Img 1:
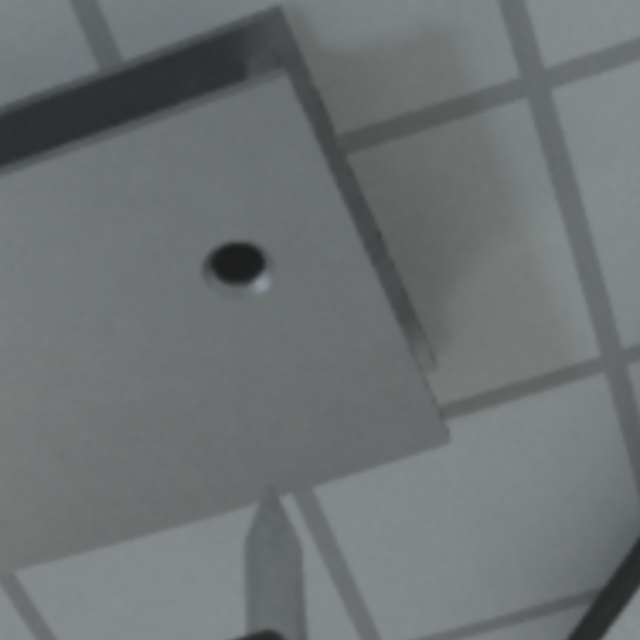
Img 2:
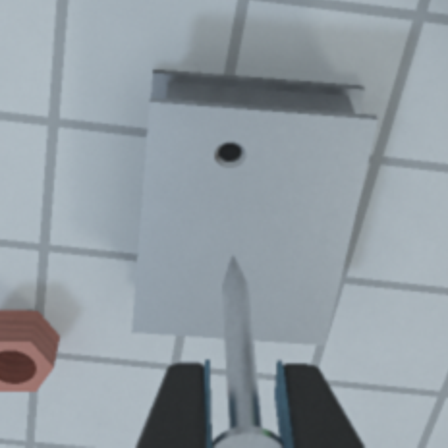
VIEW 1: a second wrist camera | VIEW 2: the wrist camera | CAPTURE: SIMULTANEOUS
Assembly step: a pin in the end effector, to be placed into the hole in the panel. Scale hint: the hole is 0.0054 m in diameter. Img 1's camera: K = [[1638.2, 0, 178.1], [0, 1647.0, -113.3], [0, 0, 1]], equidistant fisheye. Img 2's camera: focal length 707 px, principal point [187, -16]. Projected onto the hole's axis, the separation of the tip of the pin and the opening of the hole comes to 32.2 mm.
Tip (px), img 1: [268, 487]
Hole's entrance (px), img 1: [238, 270]
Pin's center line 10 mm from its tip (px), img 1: [273, 578]
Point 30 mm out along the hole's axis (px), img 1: [247, 487]
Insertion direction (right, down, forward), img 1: [0.01, -0.40, 0.92]
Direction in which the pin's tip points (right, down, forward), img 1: [0.01, -0.40, 0.92]
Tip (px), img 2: [233, 256]
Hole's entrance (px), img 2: [230, 155]
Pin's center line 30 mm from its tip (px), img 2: [245, 420]
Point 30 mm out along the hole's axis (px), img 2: [238, 257]
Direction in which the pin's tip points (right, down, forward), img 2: [0.01, -0.40, 0.92]
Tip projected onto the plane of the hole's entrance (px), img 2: [225, 146]
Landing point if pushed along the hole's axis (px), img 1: [255, 252]
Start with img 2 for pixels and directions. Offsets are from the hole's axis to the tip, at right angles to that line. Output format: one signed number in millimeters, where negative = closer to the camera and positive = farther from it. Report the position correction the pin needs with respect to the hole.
2
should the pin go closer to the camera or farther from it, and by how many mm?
farther from the camera, 2 mm
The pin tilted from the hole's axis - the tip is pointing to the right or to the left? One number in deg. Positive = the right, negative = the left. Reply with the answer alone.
0
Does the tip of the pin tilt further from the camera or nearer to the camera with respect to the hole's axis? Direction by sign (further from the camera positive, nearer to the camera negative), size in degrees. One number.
0
